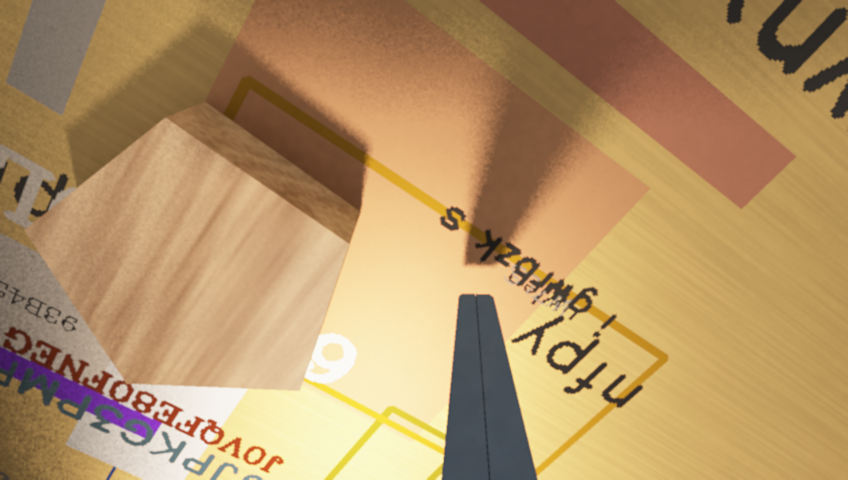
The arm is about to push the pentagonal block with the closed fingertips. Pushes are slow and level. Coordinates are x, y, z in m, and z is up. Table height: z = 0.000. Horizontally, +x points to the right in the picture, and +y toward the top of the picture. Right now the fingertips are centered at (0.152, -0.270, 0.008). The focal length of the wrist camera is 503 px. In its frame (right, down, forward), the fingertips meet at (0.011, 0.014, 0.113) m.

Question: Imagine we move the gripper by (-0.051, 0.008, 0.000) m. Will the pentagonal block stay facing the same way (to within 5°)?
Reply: Yes.
